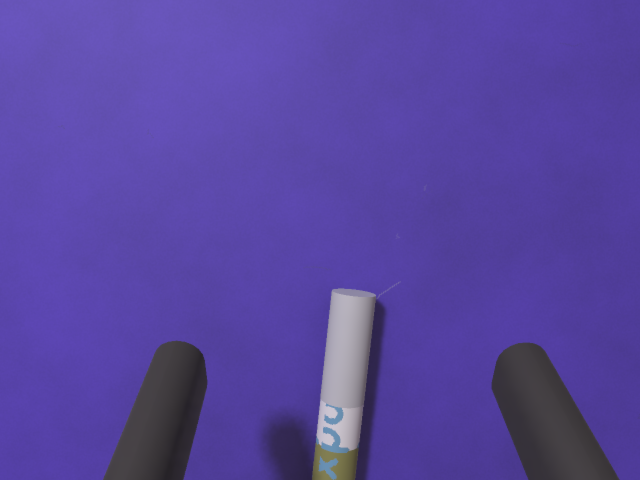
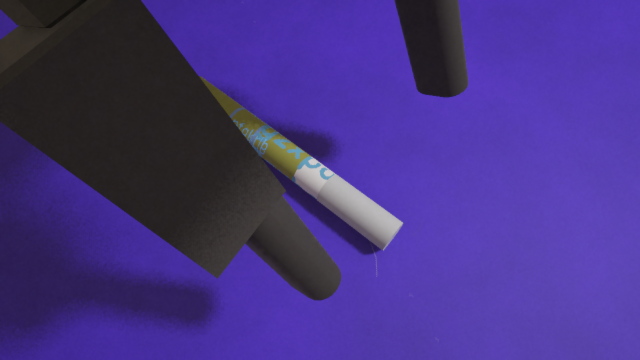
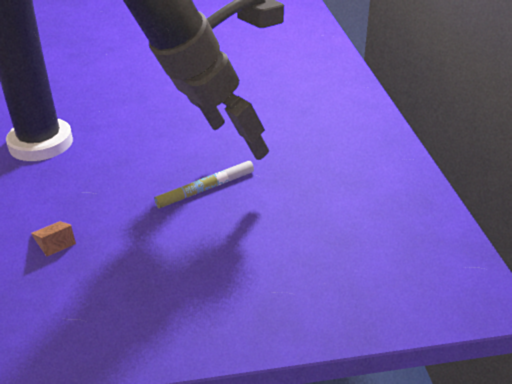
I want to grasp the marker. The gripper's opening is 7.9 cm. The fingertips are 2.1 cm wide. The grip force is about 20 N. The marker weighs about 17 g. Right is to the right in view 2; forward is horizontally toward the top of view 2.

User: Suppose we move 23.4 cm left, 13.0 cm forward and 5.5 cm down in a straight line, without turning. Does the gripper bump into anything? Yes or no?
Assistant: Yes
